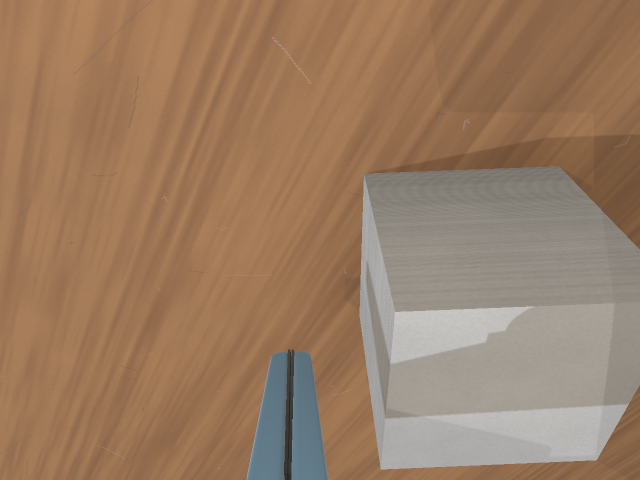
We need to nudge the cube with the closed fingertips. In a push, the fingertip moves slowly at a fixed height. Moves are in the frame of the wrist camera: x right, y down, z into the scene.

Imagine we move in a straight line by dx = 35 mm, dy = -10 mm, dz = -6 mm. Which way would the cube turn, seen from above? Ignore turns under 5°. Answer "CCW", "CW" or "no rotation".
CW

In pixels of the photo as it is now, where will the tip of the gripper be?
(432, 326)

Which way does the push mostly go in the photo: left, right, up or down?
right
